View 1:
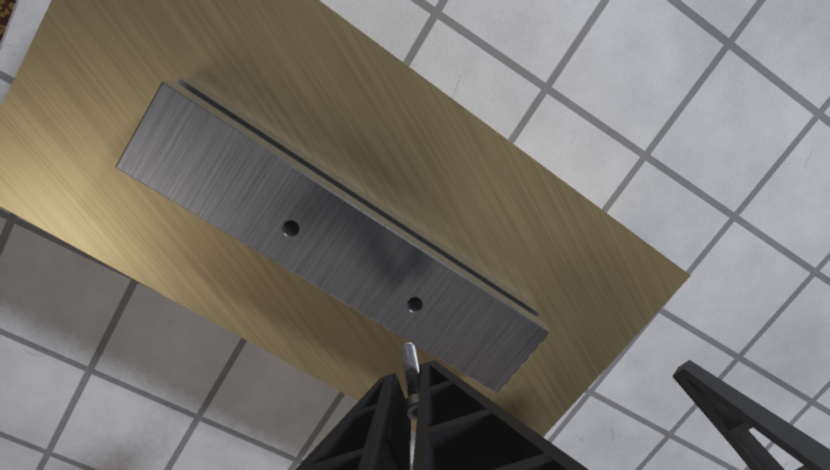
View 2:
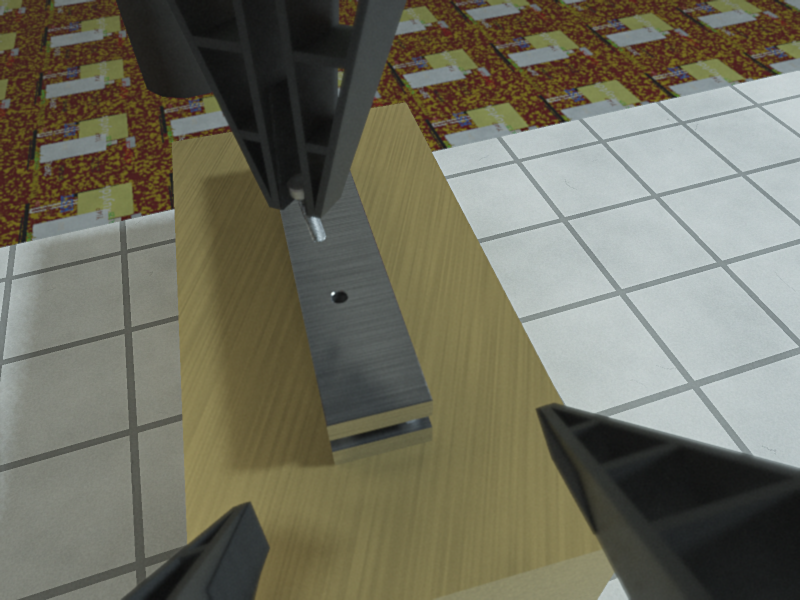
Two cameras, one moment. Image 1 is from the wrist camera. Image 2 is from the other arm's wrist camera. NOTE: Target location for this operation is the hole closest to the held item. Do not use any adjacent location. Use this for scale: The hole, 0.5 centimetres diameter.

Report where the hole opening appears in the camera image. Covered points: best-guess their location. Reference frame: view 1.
(415, 304)

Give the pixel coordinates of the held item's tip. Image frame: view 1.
(408, 347)

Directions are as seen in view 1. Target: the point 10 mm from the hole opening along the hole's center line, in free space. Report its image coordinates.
(417, 319)

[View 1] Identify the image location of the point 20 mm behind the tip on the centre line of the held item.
(416, 403)

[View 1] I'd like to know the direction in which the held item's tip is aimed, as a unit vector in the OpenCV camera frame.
[-0.12, -0.51, 0.85]

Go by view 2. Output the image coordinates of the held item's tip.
(318, 236)

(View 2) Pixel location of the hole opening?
(339, 296)

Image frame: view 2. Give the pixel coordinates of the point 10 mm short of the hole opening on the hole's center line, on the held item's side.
(336, 273)

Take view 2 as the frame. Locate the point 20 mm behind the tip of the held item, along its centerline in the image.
(301, 189)

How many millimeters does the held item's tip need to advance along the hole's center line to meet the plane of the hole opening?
23.6 mm

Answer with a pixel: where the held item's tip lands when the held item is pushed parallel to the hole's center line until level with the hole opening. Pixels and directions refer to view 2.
(328, 294)

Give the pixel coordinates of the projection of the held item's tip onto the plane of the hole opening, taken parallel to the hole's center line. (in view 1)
(404, 308)

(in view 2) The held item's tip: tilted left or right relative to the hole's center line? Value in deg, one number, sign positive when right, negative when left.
6

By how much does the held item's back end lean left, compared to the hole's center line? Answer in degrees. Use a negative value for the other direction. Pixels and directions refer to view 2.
6

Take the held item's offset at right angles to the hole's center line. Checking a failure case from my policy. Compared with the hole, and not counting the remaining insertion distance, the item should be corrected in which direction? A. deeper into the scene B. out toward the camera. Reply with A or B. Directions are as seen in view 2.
B

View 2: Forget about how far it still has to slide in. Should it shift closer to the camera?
Yes

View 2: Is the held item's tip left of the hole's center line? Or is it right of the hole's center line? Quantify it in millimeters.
left, 3.2 mm

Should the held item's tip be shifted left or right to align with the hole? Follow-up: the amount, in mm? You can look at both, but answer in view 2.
right, 3.2 mm

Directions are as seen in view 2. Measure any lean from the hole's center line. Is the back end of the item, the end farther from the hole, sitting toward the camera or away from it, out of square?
Toward the camera

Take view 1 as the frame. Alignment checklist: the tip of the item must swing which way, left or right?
right

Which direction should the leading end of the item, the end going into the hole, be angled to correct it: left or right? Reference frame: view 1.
right
